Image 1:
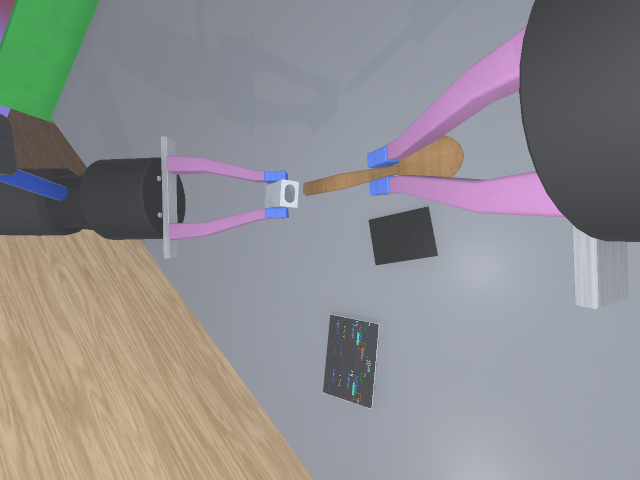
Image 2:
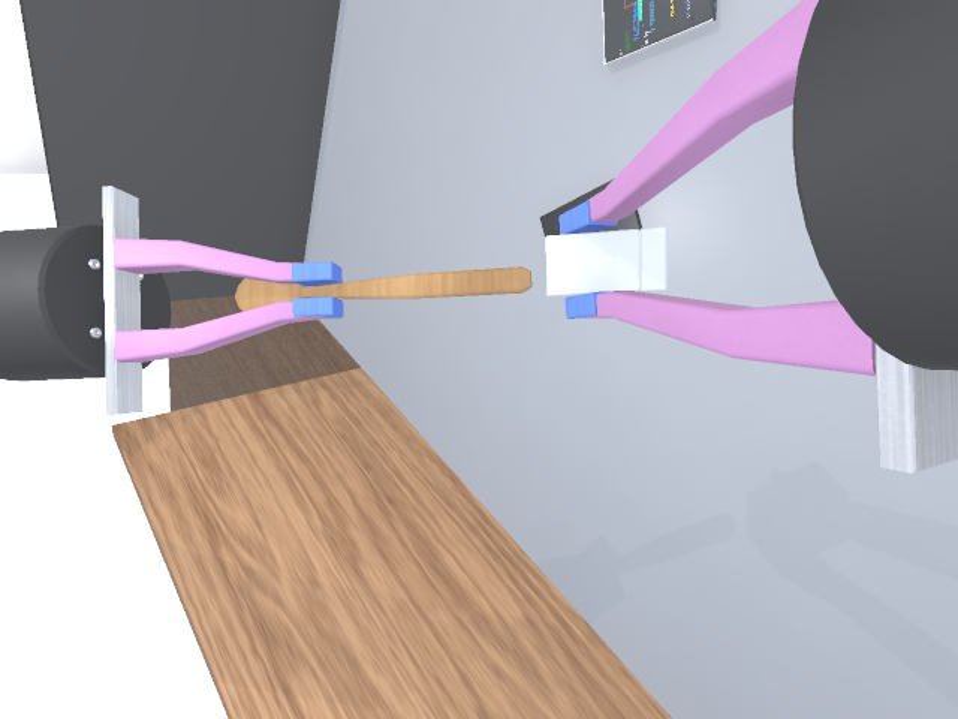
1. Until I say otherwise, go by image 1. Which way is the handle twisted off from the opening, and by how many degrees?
Counterclockwise, 7°
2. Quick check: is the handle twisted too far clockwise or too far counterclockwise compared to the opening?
counterclockwise
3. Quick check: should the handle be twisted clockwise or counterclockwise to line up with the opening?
clockwise
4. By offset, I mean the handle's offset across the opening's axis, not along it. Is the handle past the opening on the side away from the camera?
Yes
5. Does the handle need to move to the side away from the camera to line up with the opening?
No
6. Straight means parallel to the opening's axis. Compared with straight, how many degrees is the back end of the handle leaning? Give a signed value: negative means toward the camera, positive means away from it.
+3°
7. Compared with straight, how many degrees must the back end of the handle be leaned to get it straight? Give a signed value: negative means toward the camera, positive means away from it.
-3°
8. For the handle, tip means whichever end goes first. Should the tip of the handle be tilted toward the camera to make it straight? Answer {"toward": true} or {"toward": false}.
{"toward": false}
